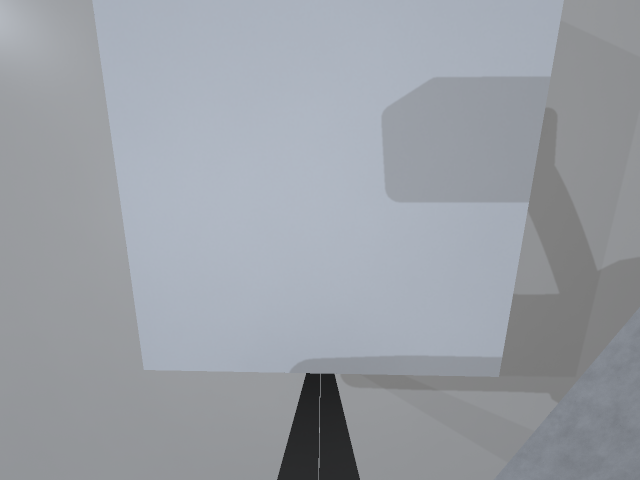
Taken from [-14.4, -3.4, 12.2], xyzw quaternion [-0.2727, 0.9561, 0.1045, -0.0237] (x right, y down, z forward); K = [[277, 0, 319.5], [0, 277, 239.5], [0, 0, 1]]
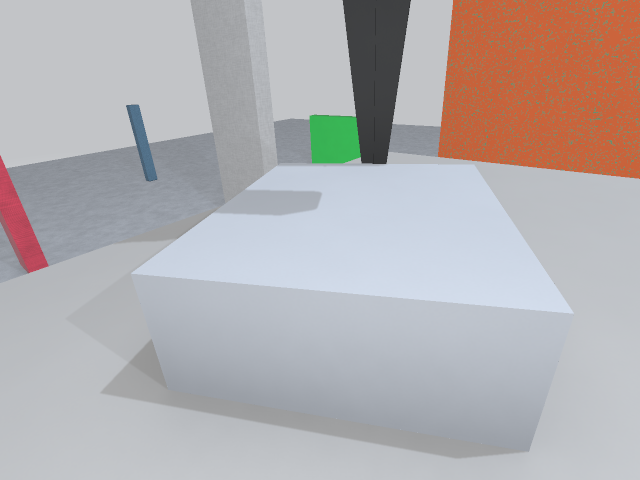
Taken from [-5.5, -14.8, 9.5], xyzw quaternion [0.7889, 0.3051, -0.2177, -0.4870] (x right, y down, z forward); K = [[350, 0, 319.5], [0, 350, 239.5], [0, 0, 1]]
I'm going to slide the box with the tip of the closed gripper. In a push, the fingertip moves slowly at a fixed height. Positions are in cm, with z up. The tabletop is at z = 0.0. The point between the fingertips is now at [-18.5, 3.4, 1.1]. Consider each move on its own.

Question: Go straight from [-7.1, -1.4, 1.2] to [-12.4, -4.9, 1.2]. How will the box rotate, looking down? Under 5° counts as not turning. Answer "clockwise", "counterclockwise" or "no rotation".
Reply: clockwise

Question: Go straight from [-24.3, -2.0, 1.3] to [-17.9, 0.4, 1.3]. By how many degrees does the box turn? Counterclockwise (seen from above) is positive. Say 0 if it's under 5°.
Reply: -25

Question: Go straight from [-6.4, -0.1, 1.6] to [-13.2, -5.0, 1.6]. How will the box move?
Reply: It slides, and turns clockwise by about 10° (seen from above).

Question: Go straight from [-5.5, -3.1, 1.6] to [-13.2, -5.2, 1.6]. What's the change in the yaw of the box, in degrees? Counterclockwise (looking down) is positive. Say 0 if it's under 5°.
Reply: -12

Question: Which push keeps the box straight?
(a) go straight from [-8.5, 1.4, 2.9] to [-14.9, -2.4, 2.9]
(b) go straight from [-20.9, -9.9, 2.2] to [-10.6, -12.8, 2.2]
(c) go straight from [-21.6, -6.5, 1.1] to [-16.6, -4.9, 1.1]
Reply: (c)
